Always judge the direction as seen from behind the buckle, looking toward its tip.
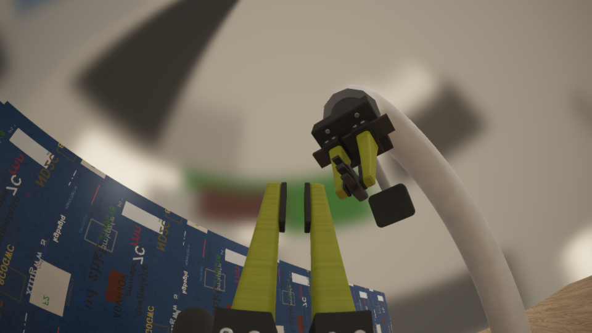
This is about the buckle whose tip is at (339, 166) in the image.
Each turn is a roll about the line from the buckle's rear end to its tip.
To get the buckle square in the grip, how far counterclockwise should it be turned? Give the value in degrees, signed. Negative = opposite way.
8
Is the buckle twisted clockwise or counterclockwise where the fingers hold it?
clockwise
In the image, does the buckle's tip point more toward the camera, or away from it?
toward
